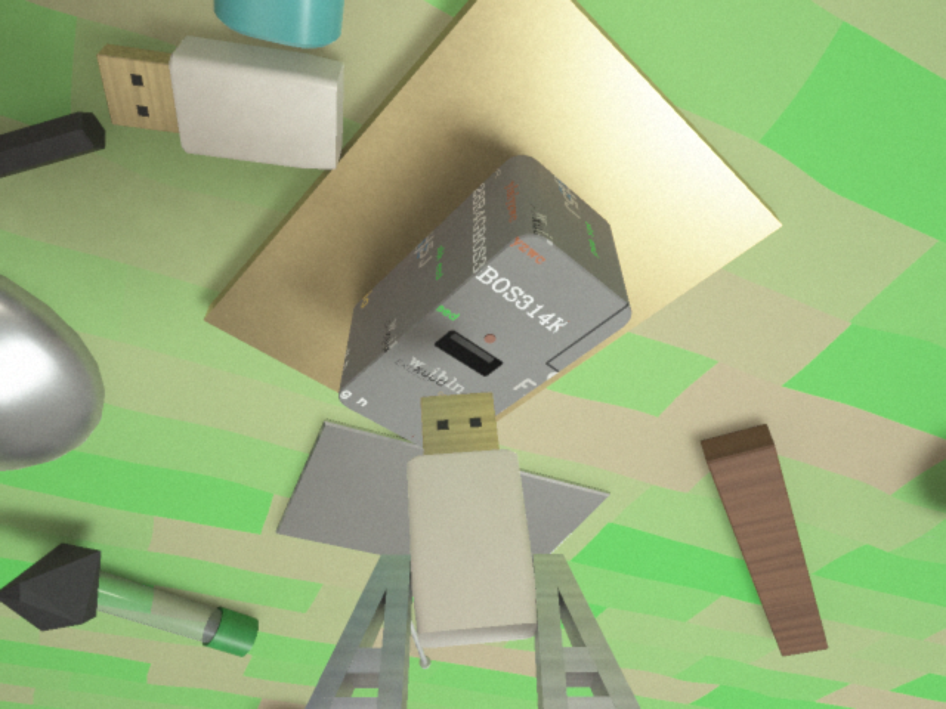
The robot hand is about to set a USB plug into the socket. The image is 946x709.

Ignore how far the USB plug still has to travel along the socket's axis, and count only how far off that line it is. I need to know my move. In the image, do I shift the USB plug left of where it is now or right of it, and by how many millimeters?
Right of it, 2.1 mm

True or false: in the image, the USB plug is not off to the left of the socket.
False

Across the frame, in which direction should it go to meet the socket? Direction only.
right

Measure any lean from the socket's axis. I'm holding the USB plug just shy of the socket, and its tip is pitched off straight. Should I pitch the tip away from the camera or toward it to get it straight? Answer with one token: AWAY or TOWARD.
AWAY

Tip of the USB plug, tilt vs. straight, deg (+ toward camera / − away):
11°

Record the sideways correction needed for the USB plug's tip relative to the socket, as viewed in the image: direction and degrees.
Right, 5°

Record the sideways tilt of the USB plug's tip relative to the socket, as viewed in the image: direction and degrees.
Left, 5°

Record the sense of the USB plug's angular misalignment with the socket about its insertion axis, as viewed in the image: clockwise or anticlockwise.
anticlockwise

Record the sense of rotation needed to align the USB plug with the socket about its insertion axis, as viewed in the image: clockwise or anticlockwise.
clockwise
